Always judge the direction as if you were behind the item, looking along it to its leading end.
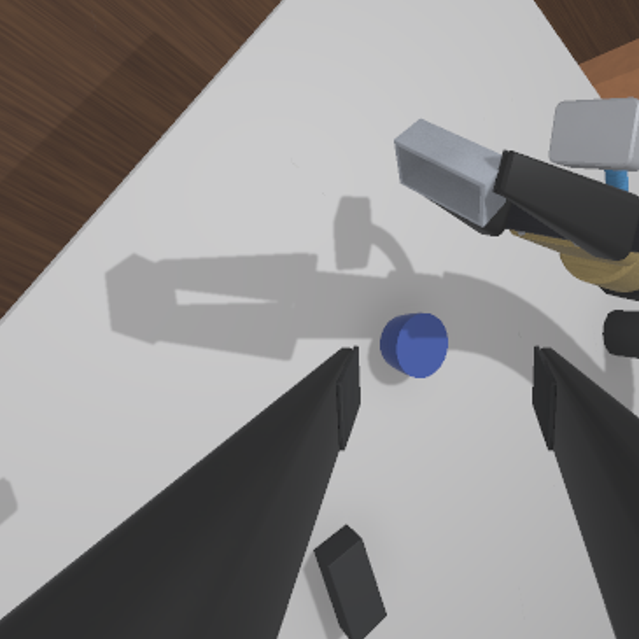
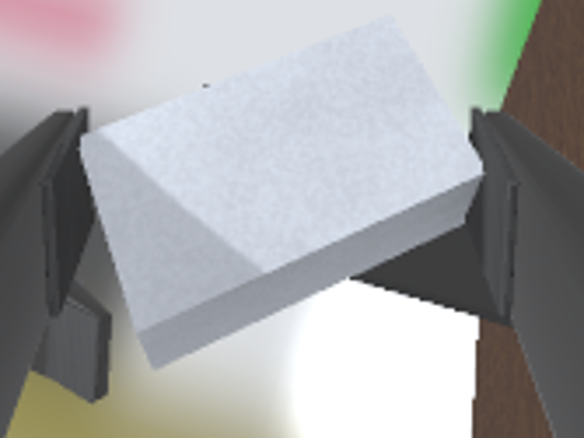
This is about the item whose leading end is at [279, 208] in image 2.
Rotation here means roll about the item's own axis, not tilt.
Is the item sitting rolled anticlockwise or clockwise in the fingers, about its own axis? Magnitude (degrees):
24° anticlockwise
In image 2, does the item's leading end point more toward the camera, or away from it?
away
